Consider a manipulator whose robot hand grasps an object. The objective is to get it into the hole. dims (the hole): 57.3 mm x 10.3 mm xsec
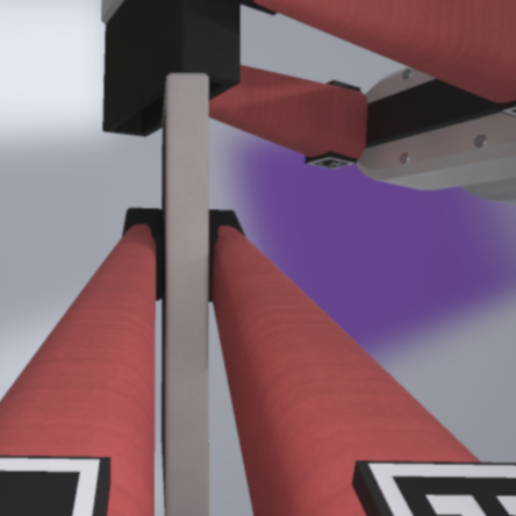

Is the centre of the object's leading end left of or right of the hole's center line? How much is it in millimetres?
Right, 6 mm

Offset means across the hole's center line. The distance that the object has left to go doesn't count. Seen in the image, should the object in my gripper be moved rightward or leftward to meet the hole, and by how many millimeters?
Leftward, 6 mm

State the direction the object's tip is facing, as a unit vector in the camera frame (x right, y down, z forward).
[0.00, -1.00, 0.03]

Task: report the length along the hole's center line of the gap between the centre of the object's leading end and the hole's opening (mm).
2 mm

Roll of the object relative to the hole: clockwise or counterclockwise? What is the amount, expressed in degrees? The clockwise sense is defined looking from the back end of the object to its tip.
Counterclockwise, 23°

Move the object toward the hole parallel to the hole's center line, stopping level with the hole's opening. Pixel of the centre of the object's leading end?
x=181, y=95

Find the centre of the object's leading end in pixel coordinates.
x=181, y=102

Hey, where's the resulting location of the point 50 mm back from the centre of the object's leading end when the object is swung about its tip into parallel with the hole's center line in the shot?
x=179, y=286

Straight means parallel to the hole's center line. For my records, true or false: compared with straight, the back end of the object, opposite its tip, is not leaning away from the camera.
False

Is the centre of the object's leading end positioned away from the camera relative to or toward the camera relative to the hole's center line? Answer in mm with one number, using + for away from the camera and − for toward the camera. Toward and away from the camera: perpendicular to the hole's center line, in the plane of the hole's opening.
-15

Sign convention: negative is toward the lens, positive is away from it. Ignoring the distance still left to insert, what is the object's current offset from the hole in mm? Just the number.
-15
